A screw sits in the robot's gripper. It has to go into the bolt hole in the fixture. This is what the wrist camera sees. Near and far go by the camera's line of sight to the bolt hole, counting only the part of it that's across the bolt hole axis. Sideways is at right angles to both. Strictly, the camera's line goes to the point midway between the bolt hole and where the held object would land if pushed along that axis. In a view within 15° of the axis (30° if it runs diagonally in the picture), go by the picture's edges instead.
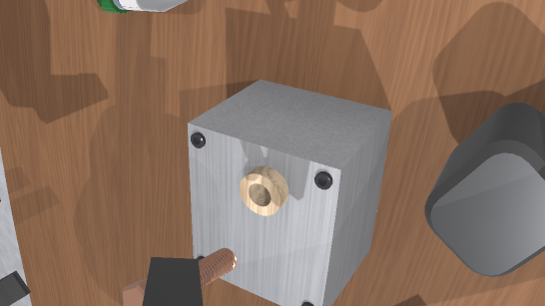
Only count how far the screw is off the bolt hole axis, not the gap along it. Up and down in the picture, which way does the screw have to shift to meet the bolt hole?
Up
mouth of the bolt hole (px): (259, 195)
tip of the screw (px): (227, 258)
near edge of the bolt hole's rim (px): (266, 188)
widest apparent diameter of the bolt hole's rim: 26 px
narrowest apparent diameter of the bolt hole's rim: 19 px
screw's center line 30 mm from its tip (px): (163, 293)
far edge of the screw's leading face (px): (220, 264)
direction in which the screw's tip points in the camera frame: [0.64, -0.10, 0.76]
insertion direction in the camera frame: [0.60, -0.32, 0.73]
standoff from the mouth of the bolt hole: 27.0 mm
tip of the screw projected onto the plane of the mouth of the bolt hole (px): (270, 217)
